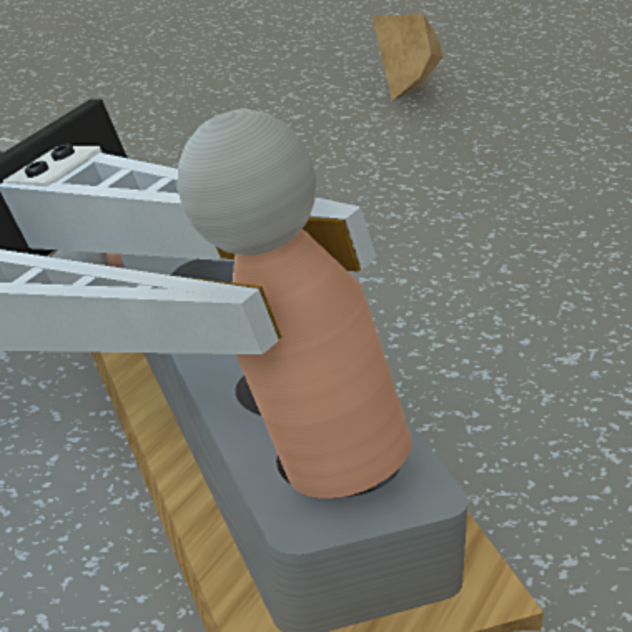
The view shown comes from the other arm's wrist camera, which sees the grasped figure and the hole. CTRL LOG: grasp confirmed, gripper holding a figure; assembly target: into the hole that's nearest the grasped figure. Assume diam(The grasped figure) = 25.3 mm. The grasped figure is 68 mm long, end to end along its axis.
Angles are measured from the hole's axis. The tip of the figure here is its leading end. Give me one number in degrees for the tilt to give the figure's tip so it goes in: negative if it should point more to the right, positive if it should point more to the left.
+16°

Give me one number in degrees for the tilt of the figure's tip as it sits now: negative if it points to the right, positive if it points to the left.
-16°

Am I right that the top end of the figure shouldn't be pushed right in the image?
No

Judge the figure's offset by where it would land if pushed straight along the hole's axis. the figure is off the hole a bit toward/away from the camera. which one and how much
toward, 8 mm

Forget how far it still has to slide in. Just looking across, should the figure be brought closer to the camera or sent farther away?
farther away

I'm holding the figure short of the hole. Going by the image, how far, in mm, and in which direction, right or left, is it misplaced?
2 mm, right

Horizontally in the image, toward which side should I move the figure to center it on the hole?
The left.

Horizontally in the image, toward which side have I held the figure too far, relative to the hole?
The right.
